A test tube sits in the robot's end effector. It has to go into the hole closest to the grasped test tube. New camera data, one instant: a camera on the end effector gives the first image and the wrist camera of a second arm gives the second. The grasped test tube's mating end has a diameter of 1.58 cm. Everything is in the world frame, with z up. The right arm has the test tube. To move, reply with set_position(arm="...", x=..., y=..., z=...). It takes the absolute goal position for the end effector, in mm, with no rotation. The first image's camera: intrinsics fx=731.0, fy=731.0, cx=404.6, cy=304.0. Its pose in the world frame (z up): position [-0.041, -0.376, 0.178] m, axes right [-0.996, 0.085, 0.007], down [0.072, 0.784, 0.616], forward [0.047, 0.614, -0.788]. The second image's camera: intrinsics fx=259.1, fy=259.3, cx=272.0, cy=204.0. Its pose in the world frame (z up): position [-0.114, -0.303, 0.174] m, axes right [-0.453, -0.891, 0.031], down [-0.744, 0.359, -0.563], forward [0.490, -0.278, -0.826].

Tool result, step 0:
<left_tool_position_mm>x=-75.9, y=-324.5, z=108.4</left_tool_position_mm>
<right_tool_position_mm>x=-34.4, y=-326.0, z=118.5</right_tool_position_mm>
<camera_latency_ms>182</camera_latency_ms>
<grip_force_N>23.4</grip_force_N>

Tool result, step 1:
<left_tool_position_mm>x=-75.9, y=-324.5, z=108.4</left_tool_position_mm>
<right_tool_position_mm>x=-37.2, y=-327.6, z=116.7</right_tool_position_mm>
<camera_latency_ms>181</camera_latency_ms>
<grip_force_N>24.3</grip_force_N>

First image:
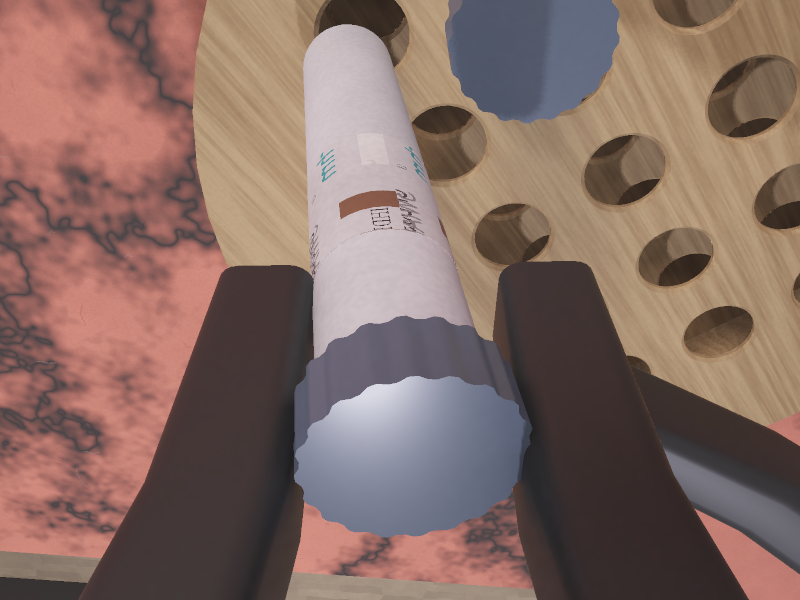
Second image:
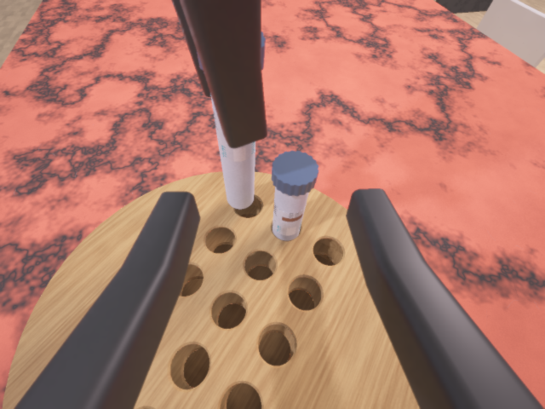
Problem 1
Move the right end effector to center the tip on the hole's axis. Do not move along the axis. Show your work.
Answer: Now at x=-37.2, y=-327.6, z=116.7
Move by x=-3.2, y=-3.3, z=0.0
x: -37.2 - 3.2 = -40.4
y: -327.6 - 3.3 = -330.9
z: 116.7 + 0.0 = 116.7
So: set_position(arm="right", x=-40.4, y=-330.9, z=116.7)
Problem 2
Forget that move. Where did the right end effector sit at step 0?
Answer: x=-34.4, y=-326.0, z=118.5
